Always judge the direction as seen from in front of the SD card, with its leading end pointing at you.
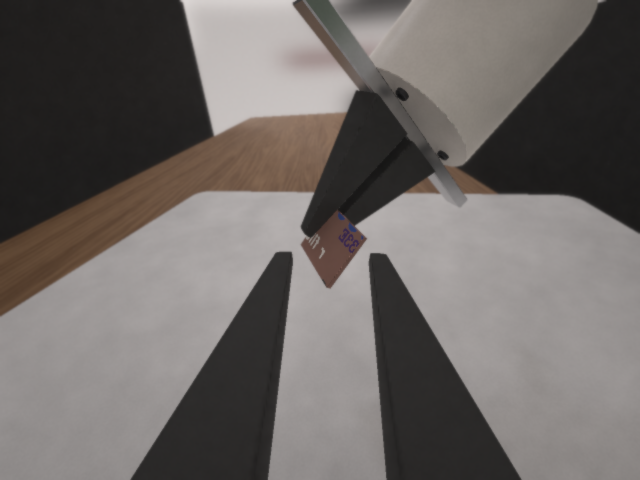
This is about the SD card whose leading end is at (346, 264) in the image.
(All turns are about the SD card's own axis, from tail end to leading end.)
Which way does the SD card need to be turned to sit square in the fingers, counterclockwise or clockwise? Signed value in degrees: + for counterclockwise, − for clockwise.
-7
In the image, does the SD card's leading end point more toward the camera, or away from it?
toward
